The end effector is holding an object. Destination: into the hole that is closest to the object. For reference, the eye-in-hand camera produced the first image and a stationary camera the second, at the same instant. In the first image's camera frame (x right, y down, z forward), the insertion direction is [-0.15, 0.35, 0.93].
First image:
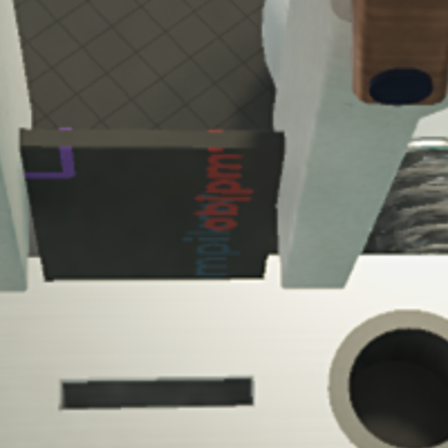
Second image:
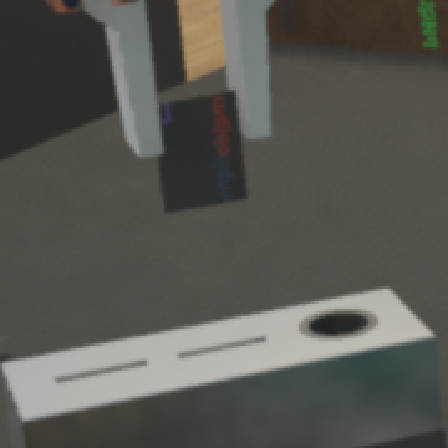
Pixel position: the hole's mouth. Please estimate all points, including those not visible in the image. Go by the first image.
(158, 392)

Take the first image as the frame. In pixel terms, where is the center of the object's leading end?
(155, 272)

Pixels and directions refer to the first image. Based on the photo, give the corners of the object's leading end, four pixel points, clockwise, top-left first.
(44, 264), (264, 263), (264, 281), (44, 282)

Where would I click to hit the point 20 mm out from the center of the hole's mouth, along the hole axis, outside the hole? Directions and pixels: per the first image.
(157, 343)

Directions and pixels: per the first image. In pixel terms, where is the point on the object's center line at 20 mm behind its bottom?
(154, 195)

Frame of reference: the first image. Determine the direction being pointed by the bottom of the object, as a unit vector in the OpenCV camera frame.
[-0.15, 0.35, 0.93]

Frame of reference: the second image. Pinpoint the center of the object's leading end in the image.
(205, 205)

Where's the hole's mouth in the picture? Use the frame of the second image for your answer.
(222, 347)

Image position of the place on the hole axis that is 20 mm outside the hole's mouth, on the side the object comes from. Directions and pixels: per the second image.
(215, 282)

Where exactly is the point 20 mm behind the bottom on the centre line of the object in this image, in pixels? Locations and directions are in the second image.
(198, 137)

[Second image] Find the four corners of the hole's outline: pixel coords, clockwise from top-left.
(177, 353), (263, 336), (266, 340), (180, 358)

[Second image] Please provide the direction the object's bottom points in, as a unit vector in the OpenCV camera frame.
[0.07, 0.95, 0.31]

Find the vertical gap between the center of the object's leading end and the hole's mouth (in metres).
0.0435

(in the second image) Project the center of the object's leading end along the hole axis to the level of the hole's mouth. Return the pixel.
(222, 347)

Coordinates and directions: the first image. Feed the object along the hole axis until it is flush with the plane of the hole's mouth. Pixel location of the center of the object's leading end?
(157, 394)

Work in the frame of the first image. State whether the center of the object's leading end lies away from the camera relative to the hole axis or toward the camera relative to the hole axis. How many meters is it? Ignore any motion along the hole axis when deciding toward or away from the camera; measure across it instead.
0.0002 m toward

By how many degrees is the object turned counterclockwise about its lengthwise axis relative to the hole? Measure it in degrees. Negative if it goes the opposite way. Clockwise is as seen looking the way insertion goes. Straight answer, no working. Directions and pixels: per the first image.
0

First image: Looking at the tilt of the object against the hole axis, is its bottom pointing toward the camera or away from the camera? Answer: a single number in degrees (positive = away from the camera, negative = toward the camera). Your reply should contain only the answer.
0

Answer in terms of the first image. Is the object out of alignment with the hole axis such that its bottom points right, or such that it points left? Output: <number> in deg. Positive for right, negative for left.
0
